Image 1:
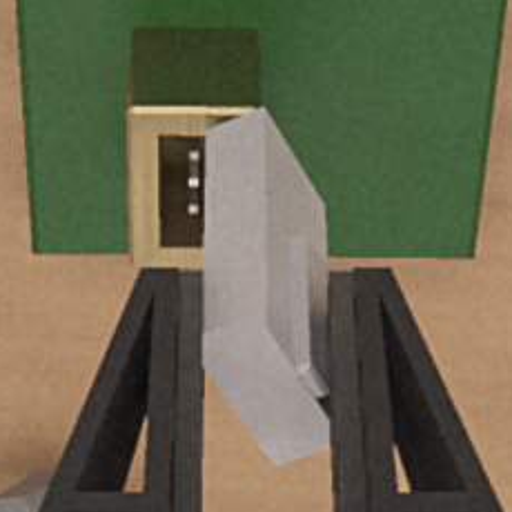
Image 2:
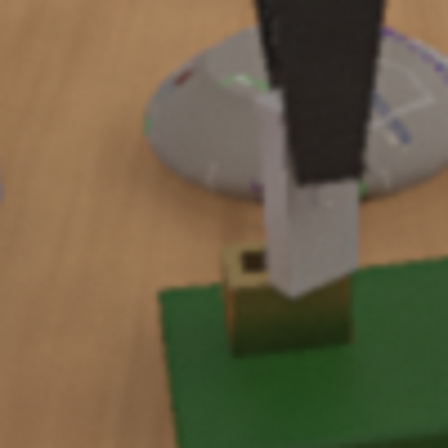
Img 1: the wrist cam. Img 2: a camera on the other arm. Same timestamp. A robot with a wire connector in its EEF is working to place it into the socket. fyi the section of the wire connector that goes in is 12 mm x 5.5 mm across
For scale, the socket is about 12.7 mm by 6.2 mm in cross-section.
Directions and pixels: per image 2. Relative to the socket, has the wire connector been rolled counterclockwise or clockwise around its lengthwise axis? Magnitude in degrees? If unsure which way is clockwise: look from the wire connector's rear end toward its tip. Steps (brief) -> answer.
Across its tip, its midline runs from (279, 291) to (347, 262)
Matched to the socket, that would run from (272, 281) to (355, 271)
So it's rolled about 28° counterclockwise
Answer: 28 degrees counterclockwise
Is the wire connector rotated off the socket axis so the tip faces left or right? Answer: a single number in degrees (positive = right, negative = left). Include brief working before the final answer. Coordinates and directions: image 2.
Tip at (314, 276)
10 mm back along its center line: (311, 215)
If it were straight, that would be at (311, 215)
The difference has a component of 0.1 px right
At about 7.22 px/mm, that's 0.1 / 7.22 = 0.0 mm
Its rear end leans asin(0.0 / 10) = 0° that way
Answer: 0
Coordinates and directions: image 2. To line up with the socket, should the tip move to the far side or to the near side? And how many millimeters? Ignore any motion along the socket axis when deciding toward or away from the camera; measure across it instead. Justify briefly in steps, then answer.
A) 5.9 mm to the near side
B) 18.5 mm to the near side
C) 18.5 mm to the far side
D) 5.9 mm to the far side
Image 2: tip at (314, 276), socket at (284, 258)
Image 1: tip at (266, 166), socket at (193, 193)
Let g be the gap along the axis, d the offset away from image 2's camera, and s the offset to the right in image 2
s ≈ 4.2 mm
In image 2 it looks -2.8 mm out along the axis: 0.85 g + 0.53 d - 0.01 s = -2.8
In image 1 it looks 6.3 mm across the axis (right is positive): -0.99 d + 0.11 s = 6.3
Solving: g = 0.4 mm, d = -5.9 mm
Answer: D
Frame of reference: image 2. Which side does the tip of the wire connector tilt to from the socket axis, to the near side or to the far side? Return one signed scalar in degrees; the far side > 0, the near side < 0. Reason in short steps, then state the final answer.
If it were straight, the wire connector would be seen about 58° from end-on
It's seen about 58° from end-on
Its rear end leans 58 - 58 = 0°
Answer: 0
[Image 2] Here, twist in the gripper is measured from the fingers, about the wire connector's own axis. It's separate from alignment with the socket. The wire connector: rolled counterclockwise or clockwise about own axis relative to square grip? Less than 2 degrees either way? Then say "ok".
counterclockwise
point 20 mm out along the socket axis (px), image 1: (190, 347)
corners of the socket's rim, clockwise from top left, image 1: (157, 134), (229, 135), (227, 248), (158, 248)
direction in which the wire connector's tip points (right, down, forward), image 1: [0.00, -0.65, 0.76]
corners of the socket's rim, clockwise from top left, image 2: (238, 252), (324, 242), (330, 264), (243, 274)
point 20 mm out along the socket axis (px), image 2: (278, 136)
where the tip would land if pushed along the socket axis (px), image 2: (314, 278)
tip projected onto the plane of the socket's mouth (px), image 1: (266, 163)
